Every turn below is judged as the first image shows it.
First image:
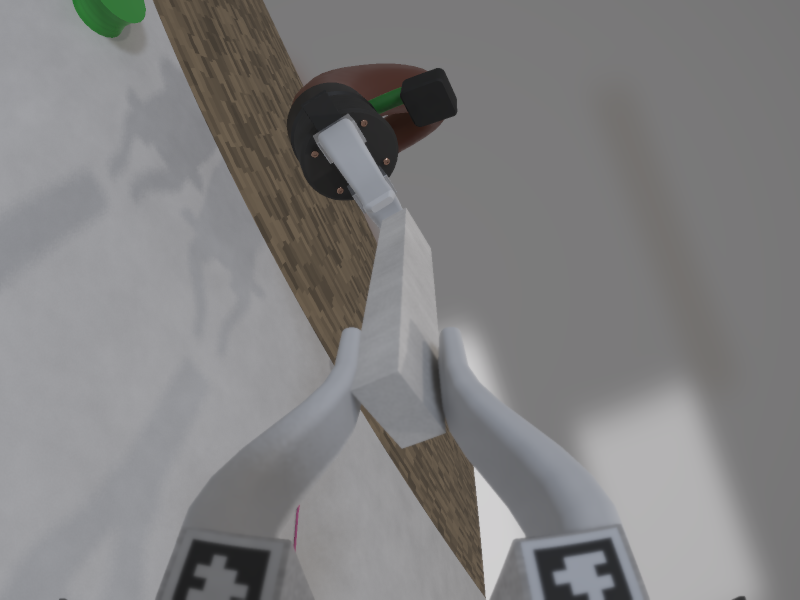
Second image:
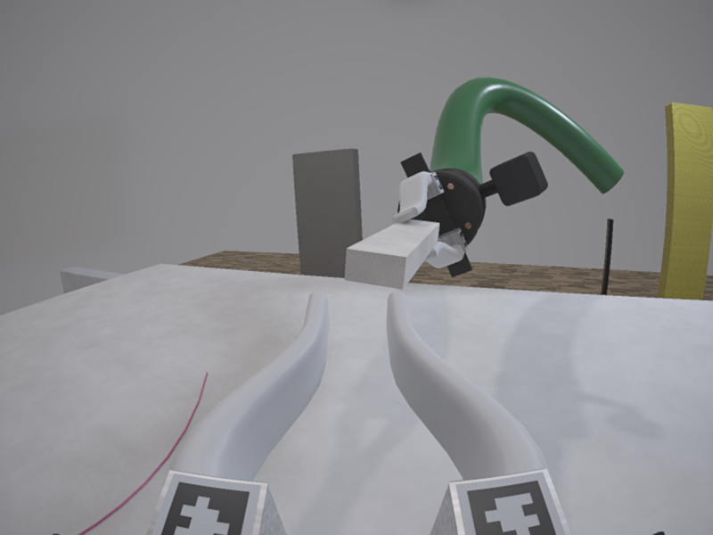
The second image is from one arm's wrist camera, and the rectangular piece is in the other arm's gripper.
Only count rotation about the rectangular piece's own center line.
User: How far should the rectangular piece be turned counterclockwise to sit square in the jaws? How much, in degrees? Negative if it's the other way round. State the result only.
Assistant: -30

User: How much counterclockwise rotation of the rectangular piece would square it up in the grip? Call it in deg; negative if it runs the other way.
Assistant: -30
